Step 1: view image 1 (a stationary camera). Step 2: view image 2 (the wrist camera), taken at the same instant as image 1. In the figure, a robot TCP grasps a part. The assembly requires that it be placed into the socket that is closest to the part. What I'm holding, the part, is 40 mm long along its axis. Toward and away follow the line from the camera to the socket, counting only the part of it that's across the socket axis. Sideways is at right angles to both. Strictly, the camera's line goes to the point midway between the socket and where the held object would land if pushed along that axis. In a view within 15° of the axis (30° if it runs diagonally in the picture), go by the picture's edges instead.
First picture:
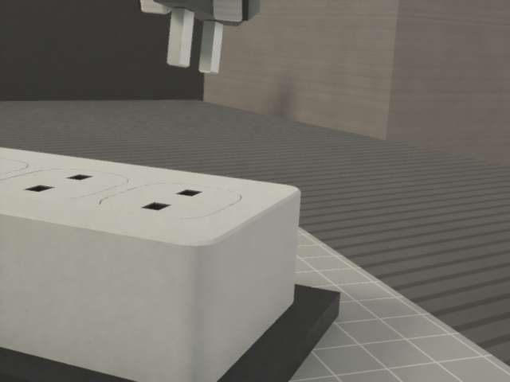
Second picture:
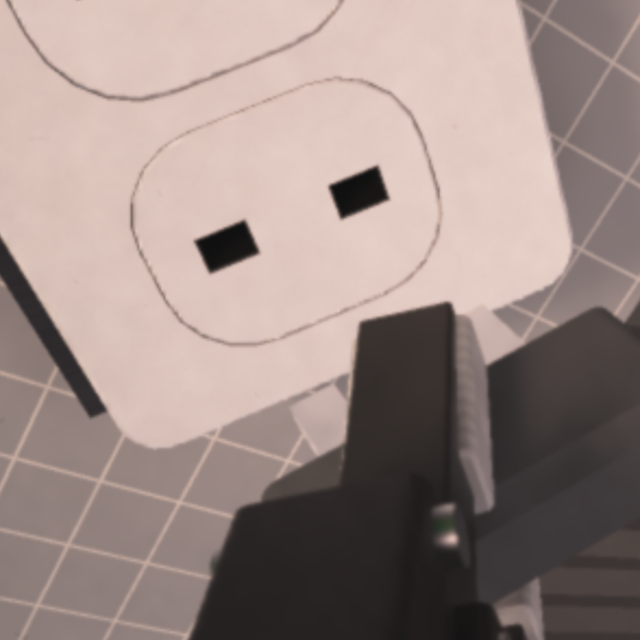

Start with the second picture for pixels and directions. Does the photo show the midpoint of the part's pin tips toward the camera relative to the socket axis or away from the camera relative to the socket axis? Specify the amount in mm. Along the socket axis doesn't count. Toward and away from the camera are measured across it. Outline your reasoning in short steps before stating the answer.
The second picture: leading end at [390, 364], socket at [293, 219]
The first picture: leading end at [193, 69], socket at [173, 199]
Let g be the gap along the axis, d the offset away from the second picture's camera, and s the offset to the right in the second picture
s ≈ 2.5 mm
In the second picture it looks 21.5 mm out along the axis: 0.43 g + 0.9 d - 0.02 s = 21.5
In the first picture it looks 39.7 mm out along the axis: 0.97 g - 0.09 d + 0.21 s = 39.7
Solving: g = 40.8 mm, d = 4.5 mm
=> 4.5 mm away

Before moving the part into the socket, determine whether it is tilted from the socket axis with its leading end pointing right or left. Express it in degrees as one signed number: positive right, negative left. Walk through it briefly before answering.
Leading end at [390, 364]
30 mm back along its center line: [497, 490]
If it were straight, that would be at [466, 503]
The difference has a component of 33.5 px right
At about 9.24 px/mm, that's 33.5 / 9.24 = 3.6 mm
Its rear end leans asin(3.6 / 30) = 7° that way, so its leading end points left
=> -7

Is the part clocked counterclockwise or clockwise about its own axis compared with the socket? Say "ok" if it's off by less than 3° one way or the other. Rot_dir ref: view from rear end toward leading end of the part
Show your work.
Across its leading end, its midline runs from [293, 416] to [485, 314]
Matched to the socket, that would run from [292, 415] to [485, 315]
So it's rolled about 1° counterclockwise
=> ok
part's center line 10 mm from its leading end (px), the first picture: [197, 36]
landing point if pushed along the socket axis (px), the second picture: [320, 235]
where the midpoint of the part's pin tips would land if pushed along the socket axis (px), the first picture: [189, 199]

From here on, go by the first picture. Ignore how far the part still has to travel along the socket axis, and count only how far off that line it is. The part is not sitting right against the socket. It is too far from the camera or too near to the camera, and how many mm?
Too far from the camera, by 0.7 mm.

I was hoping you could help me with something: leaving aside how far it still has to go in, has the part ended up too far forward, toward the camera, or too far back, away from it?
back

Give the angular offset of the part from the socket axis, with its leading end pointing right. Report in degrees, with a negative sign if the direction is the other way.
-4

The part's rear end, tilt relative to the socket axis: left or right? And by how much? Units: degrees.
4° right
